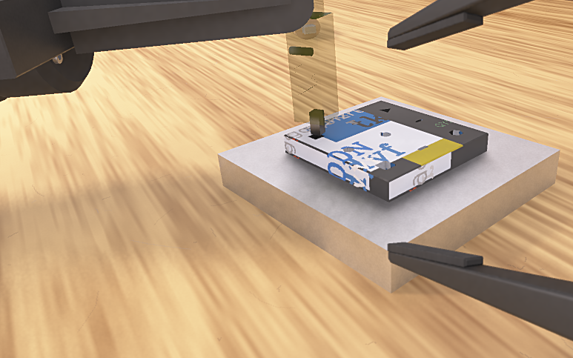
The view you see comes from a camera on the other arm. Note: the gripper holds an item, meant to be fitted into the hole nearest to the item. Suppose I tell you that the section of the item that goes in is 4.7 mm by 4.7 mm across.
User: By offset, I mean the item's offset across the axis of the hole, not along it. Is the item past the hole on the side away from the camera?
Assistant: Yes

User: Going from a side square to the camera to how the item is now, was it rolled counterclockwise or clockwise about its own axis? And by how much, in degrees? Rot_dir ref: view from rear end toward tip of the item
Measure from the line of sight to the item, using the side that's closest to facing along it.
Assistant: Unclear from this view: probably between 66° clockwise and 22° clockwise. I'd look again from closer, or from another side.

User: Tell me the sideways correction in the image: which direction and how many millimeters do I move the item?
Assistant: Left, 1 mm

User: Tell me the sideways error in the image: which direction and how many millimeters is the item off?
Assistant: Right, 1 mm

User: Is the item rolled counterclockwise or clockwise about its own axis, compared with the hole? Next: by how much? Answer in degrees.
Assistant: Hard to tell from this view: probably between 13° counterclockwise and 56° counterclockwise. I'd look again from closer, or from another side.
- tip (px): (318, 133)
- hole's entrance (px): (316, 136)
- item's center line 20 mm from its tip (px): (314, 88)
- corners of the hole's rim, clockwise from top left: (307, 136), (317, 132), (325, 136), (315, 139)
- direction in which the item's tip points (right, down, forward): [0.04, 0.89, 0.46]
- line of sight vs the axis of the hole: 67°

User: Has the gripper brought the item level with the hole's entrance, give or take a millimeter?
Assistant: yes
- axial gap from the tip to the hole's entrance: 0.000 m
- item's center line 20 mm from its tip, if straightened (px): (314, 88)
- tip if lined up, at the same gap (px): (316, 135)
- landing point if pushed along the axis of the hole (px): (318, 133)
